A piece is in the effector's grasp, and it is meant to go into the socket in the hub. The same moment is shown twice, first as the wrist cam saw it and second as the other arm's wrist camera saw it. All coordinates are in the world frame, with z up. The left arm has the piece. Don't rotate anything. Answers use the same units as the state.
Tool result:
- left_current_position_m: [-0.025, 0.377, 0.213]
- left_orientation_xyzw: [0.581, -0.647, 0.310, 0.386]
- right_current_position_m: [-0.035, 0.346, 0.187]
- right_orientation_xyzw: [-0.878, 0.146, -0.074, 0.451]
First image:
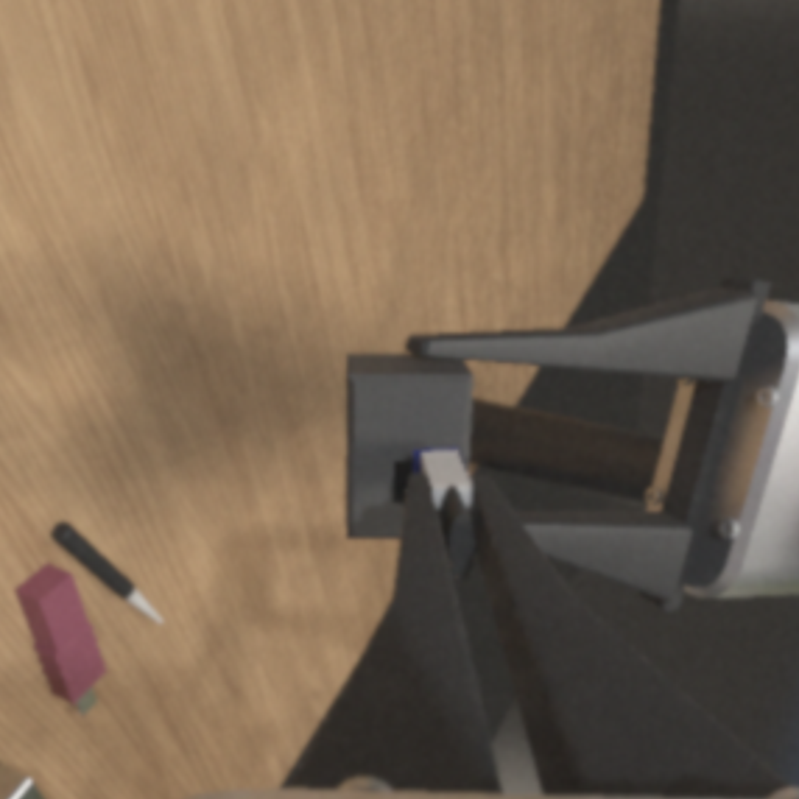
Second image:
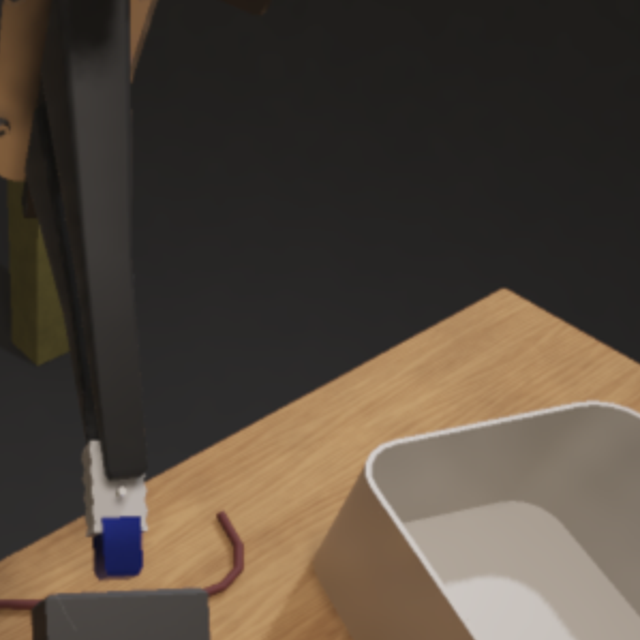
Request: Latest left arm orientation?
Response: [0.581, -0.647, 0.310, 0.386]

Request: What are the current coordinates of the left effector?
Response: [-0.025, 0.377, 0.213]
